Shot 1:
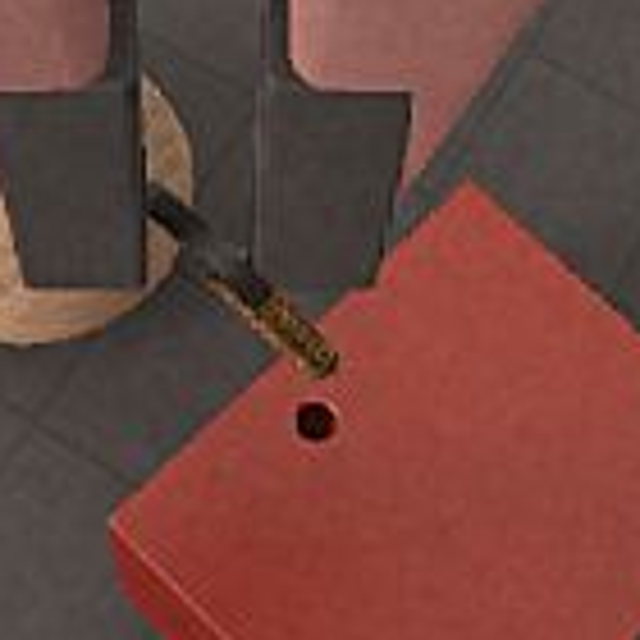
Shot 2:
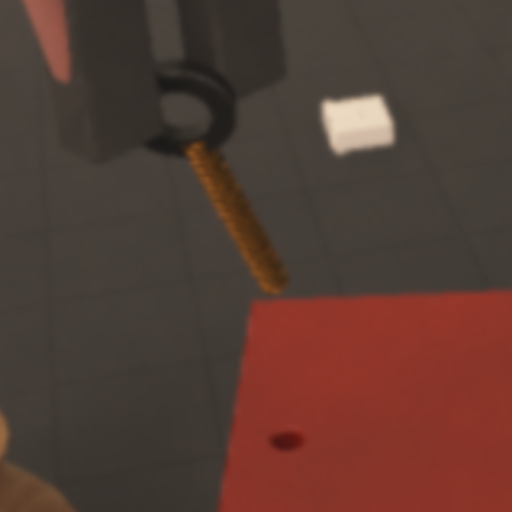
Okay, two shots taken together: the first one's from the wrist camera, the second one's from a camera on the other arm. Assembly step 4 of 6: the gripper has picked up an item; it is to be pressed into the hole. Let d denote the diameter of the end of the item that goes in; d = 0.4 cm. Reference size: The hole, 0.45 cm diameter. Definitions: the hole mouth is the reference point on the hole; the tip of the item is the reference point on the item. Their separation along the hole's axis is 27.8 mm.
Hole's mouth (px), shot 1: (316, 420)
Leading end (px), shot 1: (321, 364)
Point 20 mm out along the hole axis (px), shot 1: (328, 362)
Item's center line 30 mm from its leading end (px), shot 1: (214, 255)
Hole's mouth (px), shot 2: (288, 438)
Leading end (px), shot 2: (276, 283)
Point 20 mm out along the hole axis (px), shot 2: (274, 320)
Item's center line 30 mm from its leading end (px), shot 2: (186, 122)
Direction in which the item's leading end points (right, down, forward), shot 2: [0.31, 0.68, 0.67]
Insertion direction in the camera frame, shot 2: [0.07, 0.87, 0.49]
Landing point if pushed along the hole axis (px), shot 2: (294, 451)
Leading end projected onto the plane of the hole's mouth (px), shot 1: (305, 444)

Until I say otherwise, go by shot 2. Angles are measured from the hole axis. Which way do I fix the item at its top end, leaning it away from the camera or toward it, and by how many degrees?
Away from the camera, 13°

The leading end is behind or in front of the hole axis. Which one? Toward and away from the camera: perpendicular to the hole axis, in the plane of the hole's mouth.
In front

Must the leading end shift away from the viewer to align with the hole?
Yes

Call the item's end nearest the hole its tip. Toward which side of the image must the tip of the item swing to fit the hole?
Left

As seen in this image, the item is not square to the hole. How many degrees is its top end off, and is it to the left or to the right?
16 degrees, to the left

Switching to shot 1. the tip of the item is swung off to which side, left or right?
right

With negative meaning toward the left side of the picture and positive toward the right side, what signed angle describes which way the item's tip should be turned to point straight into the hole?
-20°

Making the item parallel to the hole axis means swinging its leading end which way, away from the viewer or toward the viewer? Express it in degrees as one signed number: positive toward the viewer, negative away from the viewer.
5

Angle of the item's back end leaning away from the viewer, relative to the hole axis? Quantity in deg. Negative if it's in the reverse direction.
-5
